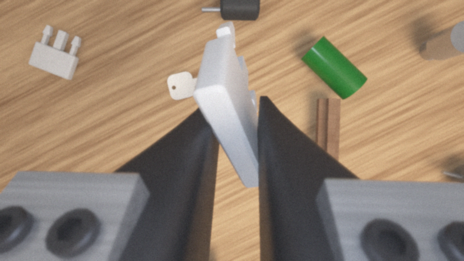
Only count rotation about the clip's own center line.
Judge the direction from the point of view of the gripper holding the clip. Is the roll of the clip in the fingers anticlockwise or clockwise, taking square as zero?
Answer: anticlockwise
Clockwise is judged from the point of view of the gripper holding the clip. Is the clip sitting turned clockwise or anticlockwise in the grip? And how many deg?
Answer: 17° anticlockwise
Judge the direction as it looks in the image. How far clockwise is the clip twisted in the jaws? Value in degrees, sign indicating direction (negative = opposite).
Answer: -17
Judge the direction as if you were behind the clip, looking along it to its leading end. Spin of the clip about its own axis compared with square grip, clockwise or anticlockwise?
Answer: anticlockwise
